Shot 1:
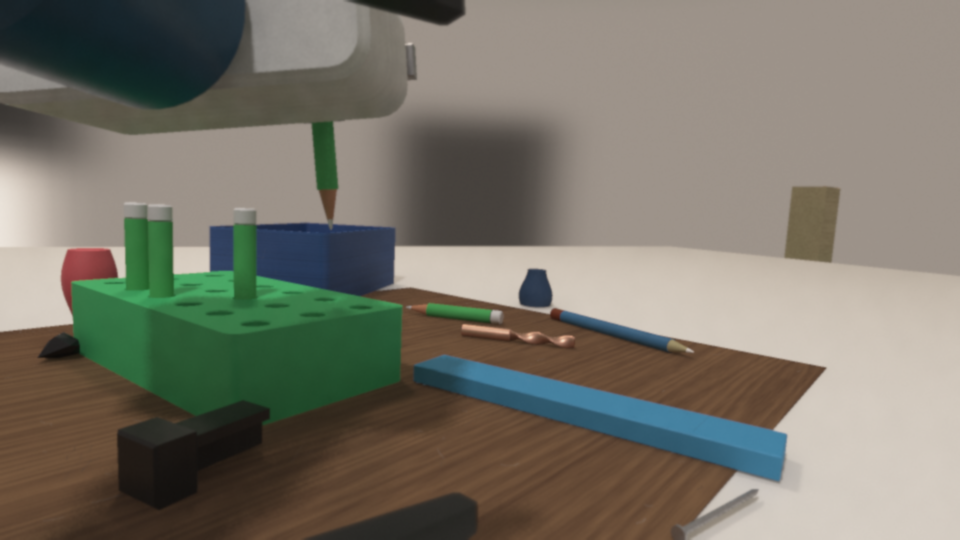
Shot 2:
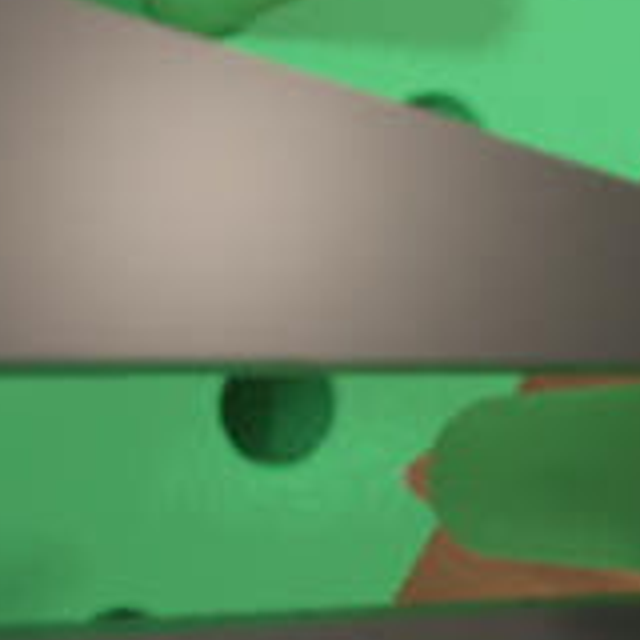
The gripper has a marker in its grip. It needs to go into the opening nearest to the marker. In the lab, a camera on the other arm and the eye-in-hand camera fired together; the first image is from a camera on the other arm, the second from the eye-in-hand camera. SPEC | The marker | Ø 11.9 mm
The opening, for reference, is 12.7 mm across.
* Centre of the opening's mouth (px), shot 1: [324, 299]
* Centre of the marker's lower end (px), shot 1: [331, 229]
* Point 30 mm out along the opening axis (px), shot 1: [325, 248]
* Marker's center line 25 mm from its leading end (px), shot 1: [327, 185]
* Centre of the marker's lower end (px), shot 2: [403, 476]
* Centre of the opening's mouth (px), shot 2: [279, 405]
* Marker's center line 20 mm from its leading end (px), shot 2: [489, 477]
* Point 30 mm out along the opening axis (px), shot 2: [379, 424]
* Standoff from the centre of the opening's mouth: 41 mm
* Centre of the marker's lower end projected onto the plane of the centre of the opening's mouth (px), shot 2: [262, 441]
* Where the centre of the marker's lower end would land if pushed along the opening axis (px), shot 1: [329, 300]

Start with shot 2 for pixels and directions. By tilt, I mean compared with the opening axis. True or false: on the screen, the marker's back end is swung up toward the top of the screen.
True

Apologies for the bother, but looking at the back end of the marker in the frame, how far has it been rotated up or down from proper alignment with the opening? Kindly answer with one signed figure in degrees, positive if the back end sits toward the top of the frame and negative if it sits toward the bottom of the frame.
+4°

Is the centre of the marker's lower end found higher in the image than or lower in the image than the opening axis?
Lower

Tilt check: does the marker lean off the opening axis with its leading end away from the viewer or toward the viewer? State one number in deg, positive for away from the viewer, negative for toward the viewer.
3

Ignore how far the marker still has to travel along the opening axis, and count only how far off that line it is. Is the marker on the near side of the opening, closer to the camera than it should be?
Yes

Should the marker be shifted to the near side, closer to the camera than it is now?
No

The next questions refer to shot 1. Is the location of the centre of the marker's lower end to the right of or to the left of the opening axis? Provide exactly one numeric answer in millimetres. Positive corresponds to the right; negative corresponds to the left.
3

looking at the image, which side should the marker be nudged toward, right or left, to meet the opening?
left

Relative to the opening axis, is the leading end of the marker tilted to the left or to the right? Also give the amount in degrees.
5° right

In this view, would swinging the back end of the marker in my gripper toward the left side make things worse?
Yes
